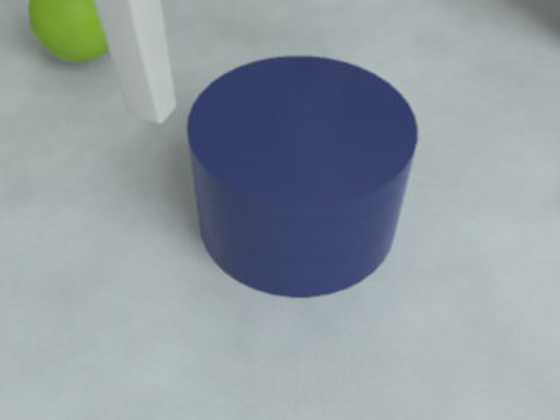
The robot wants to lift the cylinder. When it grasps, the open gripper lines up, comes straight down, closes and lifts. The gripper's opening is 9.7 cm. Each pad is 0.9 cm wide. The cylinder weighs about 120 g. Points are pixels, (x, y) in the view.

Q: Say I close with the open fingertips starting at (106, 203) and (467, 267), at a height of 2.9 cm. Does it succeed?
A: No
